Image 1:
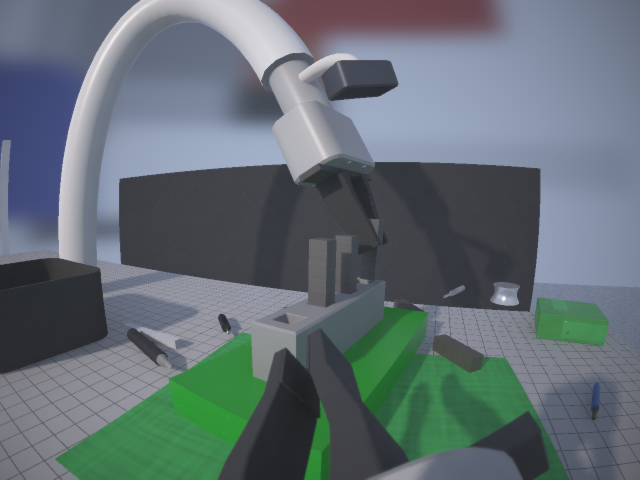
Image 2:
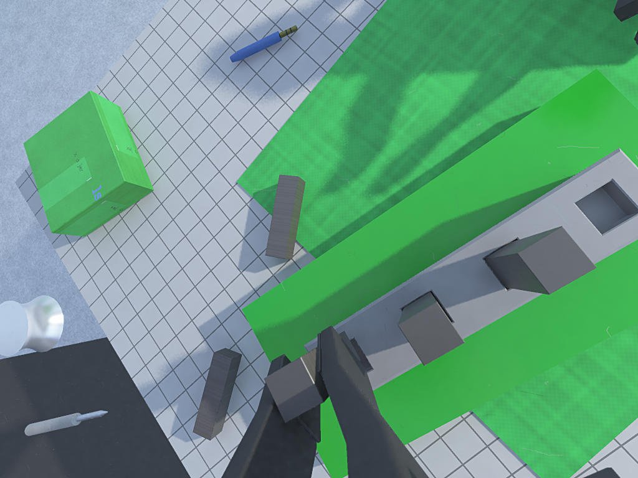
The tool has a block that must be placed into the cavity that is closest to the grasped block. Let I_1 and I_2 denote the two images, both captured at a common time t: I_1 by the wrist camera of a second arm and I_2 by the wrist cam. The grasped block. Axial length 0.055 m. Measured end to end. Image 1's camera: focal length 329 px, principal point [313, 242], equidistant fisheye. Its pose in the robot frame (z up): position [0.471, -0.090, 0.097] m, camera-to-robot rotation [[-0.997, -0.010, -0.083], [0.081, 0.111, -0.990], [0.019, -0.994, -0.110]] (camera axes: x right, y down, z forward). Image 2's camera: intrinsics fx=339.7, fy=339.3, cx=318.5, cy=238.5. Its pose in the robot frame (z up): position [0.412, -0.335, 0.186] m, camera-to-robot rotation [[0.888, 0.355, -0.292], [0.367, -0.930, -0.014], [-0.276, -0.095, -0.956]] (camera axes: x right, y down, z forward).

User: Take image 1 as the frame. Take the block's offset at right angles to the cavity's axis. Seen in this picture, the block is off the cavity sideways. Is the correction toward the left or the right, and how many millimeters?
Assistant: Toward the left, 5.7 mm

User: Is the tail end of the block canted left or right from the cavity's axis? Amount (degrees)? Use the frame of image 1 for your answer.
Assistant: Right, 2.1°

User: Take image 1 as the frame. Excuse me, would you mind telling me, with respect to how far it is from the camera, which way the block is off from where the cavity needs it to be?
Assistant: Too near the camera

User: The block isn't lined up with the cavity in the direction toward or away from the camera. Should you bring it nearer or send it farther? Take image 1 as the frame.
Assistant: Farther

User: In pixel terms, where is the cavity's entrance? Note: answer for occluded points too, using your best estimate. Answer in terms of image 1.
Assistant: [363, 281]

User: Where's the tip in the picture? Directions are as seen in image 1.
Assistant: [369, 278]

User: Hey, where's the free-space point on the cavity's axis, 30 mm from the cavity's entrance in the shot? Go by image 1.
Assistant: [365, 249]

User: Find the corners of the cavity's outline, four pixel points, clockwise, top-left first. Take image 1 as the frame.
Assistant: [352, 282], [359, 279], [374, 280], [368, 284]

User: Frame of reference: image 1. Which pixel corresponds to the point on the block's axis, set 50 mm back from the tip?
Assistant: [374, 224]

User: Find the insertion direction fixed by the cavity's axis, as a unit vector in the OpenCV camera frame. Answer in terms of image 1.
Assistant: [-0.02, 0.99, 0.11]

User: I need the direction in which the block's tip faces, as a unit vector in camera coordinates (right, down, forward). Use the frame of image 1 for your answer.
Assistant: [-0.06, 0.99, 0.11]

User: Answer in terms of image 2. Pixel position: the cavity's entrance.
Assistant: [348, 361]

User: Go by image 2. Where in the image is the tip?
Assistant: [339, 352]

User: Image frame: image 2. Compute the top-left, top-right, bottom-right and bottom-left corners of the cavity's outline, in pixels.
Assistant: [326, 355], [353, 338], [372, 369], [343, 385]

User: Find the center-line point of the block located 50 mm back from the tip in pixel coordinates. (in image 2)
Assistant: [299, 384]

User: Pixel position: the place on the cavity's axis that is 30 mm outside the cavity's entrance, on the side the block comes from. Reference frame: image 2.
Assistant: [333, 382]

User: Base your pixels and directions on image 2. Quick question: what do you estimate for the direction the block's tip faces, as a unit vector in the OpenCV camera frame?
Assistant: [0.31, 0.11, 0.95]

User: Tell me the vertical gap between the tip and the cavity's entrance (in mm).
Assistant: 3.6 mm

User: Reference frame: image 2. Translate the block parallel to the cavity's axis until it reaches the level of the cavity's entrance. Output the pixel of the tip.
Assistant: [341, 350]

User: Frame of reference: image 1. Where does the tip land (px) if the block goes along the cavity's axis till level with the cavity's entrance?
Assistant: [369, 282]

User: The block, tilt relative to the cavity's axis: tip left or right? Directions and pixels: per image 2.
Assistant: Right

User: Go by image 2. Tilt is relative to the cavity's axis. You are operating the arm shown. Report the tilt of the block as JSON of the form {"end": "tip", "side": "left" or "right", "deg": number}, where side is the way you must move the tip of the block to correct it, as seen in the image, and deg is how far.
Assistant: {"end": "tip", "side": "left", "deg": 1.8}

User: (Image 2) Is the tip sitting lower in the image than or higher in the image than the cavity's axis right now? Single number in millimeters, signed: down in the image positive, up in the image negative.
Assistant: -4.8
